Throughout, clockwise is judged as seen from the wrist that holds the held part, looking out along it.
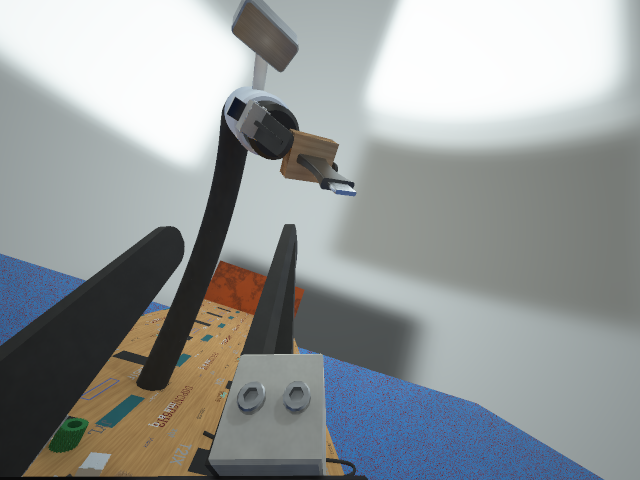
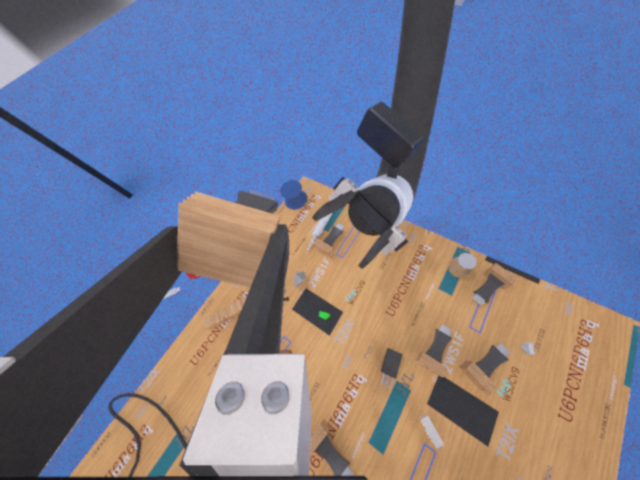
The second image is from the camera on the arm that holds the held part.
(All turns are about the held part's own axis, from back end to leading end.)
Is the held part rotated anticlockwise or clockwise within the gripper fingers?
Clockwise
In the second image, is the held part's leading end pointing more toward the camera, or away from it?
Away
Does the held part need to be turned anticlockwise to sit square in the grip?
Yes
